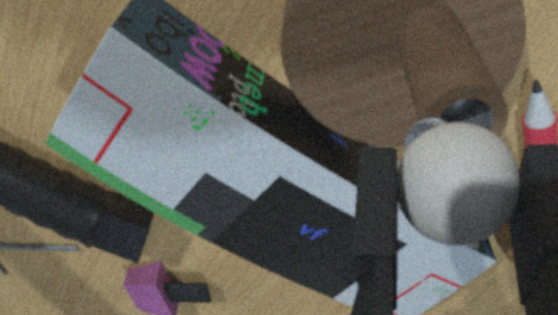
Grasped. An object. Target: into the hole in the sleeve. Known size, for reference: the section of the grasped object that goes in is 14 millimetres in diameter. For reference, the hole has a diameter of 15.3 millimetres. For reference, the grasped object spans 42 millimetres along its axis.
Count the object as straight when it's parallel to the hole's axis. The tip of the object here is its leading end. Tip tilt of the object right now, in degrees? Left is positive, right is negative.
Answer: +6.6°
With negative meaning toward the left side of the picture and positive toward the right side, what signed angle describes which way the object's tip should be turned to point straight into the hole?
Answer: +6.6°
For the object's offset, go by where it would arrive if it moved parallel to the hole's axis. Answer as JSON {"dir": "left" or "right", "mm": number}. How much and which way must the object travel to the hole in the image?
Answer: {"dir": "right", "mm": 10}
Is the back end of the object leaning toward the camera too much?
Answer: Yes
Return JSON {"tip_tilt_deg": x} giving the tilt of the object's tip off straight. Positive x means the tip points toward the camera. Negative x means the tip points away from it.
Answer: {"tip_tilt_deg": -20.5}
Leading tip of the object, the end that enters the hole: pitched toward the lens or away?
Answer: Away
